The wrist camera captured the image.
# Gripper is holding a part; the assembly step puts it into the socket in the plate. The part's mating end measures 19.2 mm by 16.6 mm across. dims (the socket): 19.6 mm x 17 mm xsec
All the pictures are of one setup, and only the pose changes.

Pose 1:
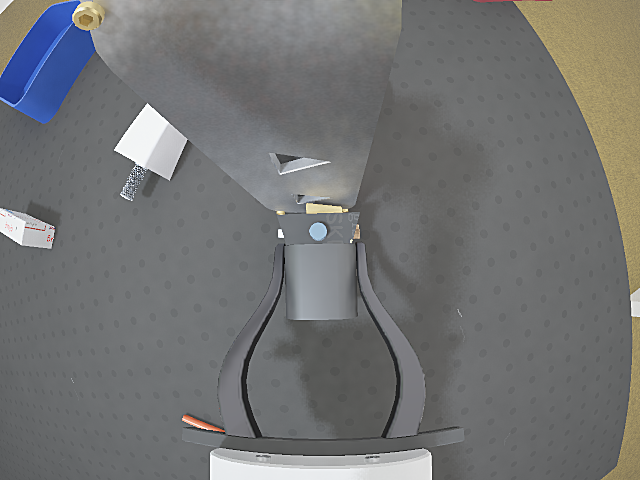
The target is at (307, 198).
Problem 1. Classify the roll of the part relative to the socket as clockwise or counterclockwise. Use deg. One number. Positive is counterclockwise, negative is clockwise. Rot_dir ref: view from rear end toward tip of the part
-1

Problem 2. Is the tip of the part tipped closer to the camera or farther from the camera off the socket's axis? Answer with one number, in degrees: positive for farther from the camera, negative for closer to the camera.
2

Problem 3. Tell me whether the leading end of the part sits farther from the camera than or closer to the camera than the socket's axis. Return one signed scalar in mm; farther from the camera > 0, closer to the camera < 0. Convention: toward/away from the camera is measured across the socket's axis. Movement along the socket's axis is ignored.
5.9

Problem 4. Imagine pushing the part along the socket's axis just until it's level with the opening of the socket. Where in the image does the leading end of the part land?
(319, 201)

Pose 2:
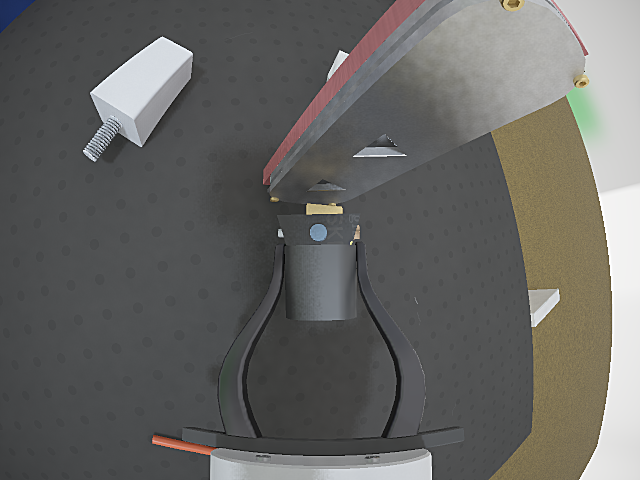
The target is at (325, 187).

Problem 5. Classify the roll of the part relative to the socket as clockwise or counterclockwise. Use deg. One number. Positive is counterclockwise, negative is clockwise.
27

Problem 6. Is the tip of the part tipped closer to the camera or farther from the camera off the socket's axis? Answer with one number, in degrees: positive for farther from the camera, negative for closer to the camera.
-3

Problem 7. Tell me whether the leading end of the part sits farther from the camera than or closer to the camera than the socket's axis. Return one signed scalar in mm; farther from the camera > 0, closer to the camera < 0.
-0.5

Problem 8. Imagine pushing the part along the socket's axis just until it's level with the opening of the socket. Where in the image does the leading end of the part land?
(319, 186)

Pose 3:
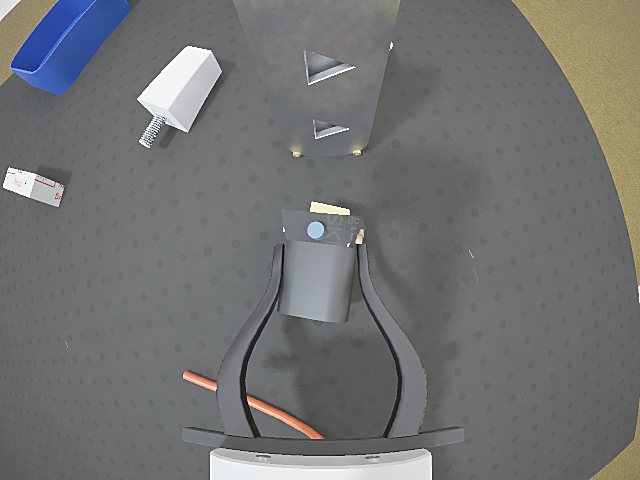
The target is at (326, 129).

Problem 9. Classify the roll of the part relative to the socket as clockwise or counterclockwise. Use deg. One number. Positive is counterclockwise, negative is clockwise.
11

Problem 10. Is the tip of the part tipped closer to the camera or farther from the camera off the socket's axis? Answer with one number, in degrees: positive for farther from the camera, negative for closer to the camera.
-1

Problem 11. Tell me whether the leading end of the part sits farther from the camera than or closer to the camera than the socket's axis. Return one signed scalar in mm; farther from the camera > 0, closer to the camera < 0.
6.4

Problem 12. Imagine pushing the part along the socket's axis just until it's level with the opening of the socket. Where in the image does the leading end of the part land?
(326, 135)

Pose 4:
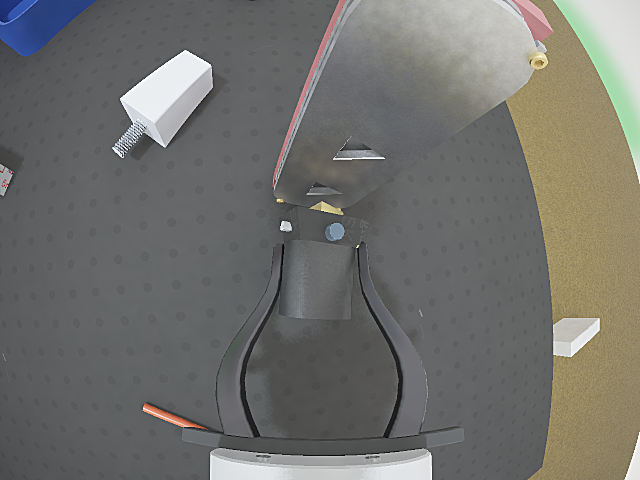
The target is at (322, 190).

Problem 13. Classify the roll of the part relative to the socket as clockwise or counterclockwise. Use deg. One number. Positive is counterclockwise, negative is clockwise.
-10

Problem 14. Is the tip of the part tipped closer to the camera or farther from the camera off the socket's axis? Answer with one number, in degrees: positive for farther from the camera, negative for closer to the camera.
0

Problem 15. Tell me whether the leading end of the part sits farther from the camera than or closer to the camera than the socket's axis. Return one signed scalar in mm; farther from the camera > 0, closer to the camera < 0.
-5.8

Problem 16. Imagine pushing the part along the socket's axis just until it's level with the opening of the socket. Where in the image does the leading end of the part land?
(325, 186)

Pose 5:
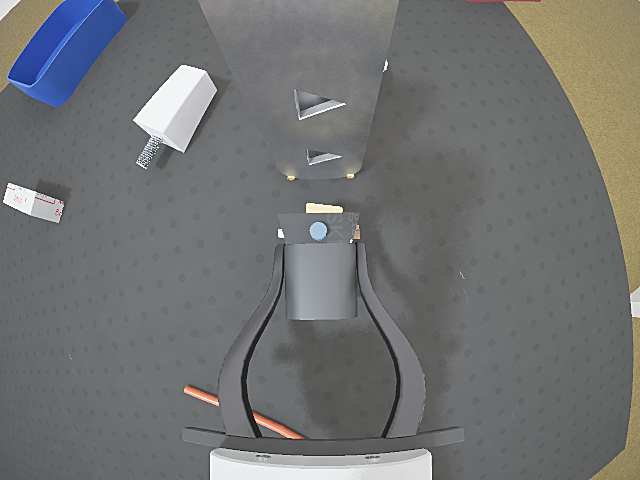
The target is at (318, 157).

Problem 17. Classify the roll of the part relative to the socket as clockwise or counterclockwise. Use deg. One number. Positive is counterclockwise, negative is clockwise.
0

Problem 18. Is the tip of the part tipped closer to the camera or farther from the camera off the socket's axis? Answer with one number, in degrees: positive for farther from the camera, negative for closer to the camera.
0

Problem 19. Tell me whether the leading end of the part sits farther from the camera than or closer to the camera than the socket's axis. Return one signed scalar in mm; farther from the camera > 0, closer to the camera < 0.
0.0

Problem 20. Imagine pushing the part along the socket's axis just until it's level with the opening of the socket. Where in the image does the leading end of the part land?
(318, 157)

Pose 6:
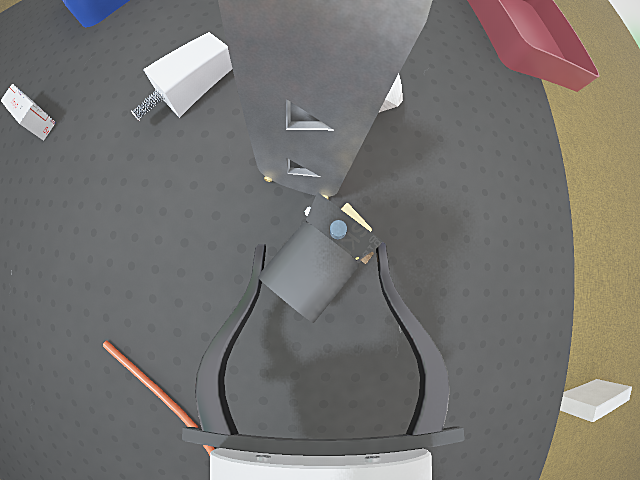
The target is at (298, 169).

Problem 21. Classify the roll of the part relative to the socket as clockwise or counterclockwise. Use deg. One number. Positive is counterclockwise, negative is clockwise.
8

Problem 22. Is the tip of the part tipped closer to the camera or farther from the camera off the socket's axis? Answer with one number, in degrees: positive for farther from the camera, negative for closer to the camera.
1

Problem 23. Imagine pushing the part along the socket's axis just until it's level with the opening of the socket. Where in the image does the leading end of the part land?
(362, 190)

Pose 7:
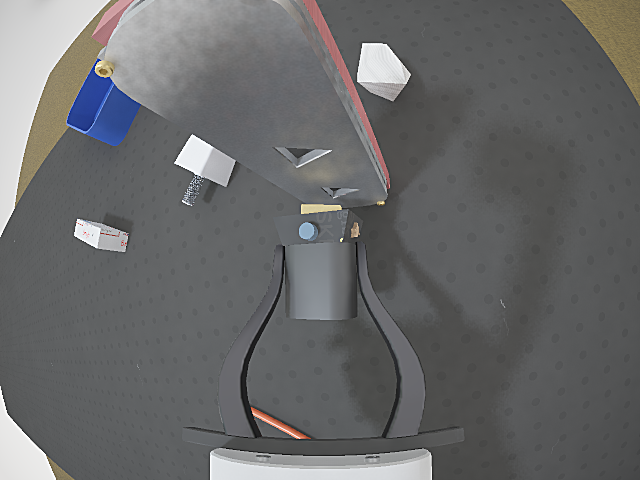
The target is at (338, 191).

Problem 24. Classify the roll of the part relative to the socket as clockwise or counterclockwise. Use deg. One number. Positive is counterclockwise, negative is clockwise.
2

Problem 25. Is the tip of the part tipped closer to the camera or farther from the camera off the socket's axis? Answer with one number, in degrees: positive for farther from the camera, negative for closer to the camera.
0

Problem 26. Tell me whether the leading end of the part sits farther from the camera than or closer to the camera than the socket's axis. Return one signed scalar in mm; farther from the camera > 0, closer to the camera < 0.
-3.4

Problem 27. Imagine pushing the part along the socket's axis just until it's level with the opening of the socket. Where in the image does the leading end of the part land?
(319, 190)

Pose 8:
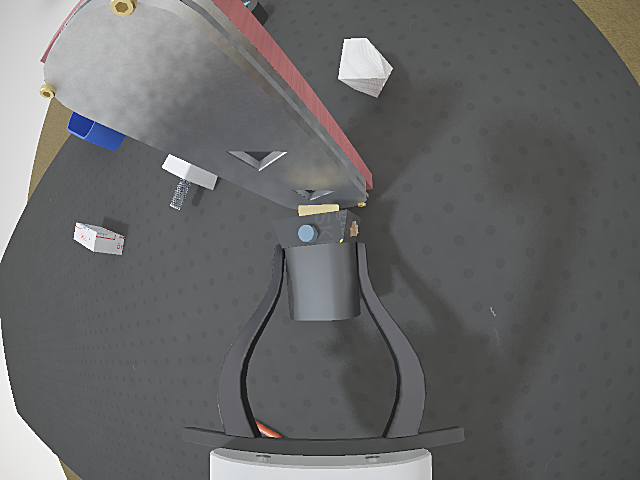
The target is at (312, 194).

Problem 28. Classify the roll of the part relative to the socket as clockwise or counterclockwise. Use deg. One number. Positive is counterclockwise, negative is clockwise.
-2

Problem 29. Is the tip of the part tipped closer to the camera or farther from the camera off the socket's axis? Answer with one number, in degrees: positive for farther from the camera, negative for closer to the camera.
-2

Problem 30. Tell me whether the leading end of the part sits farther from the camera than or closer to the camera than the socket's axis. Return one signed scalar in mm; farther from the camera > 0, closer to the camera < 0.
0.9

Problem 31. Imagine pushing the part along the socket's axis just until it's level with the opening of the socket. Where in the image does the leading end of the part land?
(316, 194)
